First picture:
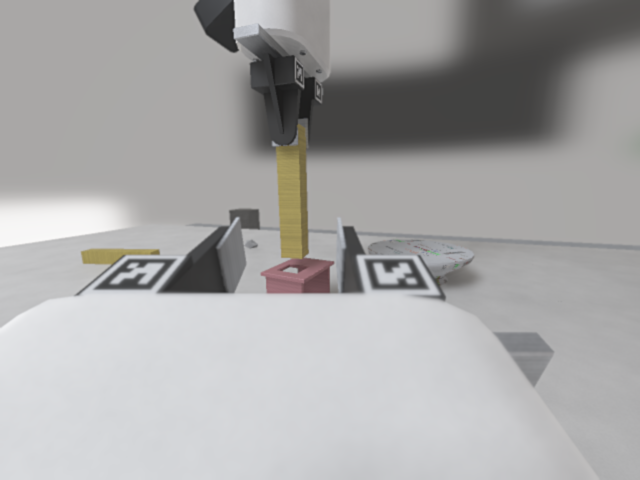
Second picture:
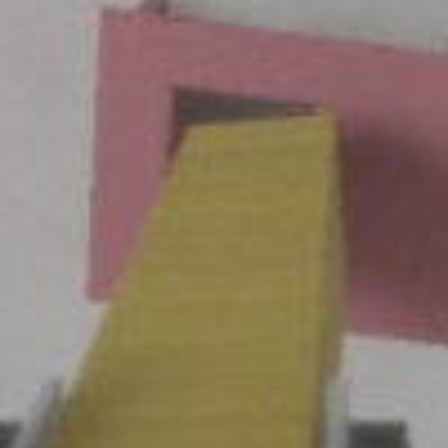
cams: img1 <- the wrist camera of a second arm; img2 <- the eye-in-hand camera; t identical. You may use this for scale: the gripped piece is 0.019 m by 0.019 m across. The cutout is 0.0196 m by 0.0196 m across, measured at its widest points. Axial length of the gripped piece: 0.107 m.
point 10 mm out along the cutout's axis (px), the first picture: [292, 257]

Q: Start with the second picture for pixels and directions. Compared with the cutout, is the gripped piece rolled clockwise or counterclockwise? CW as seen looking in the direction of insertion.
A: counterclockwise

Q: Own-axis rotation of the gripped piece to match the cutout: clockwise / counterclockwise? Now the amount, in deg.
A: clockwise, 12°
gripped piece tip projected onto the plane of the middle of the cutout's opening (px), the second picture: [273, 170]
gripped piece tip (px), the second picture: [268, 190]
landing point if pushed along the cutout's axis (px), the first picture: [295, 266]
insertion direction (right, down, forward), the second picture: [0.00, -0.47, 0.88]
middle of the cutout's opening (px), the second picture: [239, 168]
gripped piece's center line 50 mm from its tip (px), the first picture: [293, 198]

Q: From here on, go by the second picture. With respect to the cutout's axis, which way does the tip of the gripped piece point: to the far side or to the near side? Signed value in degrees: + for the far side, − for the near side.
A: +1
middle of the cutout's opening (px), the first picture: [293, 268]
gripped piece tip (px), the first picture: [295, 255]
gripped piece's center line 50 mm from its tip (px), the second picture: [242, 320]

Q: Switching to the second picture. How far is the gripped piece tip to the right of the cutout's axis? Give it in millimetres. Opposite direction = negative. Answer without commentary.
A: +5

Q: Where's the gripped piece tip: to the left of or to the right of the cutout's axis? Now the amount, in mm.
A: right, 5 mm

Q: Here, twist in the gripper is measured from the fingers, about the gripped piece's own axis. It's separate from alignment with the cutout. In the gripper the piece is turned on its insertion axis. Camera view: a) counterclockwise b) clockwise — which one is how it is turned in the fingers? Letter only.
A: a

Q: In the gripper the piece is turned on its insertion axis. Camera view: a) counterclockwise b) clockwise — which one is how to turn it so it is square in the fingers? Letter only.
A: b
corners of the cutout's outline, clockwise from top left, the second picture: [176, 89], [316, 108], [300, 243], [166, 225]
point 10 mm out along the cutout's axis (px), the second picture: [234, 188]
